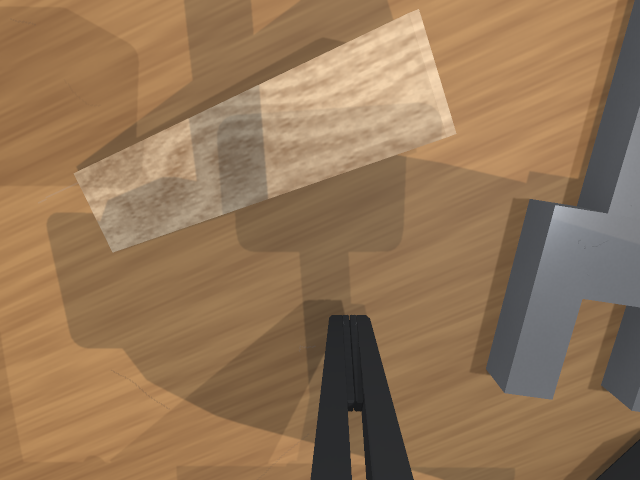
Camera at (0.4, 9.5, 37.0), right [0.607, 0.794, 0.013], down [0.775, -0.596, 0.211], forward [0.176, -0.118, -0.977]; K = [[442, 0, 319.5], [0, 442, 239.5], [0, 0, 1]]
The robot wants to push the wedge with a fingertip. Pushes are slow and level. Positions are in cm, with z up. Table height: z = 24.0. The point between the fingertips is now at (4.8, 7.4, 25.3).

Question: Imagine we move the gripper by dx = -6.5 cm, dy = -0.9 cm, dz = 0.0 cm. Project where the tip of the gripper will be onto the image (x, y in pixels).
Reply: (170, 152)

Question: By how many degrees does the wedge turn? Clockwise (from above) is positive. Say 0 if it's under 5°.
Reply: 25

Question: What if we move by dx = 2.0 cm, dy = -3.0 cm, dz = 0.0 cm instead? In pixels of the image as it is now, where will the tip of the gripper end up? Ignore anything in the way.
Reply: (307, 426)

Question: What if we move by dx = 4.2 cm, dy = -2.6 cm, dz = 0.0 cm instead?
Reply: (362, 471)
